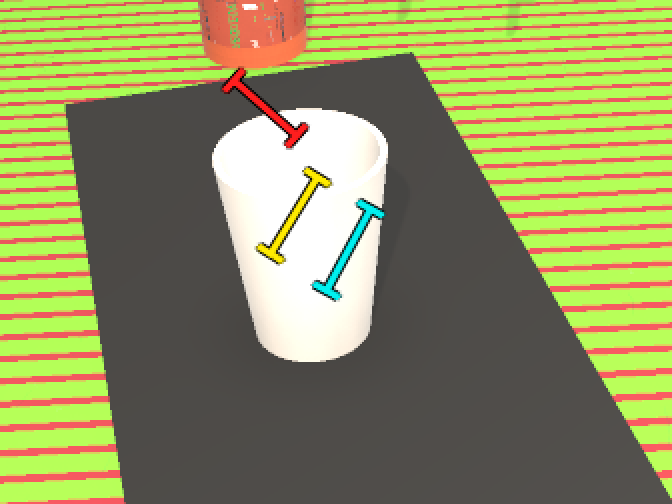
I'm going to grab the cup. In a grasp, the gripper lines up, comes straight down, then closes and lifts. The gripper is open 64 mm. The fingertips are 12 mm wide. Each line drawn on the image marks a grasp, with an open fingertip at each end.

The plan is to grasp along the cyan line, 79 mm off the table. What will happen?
A finger hits the cup on the way in.
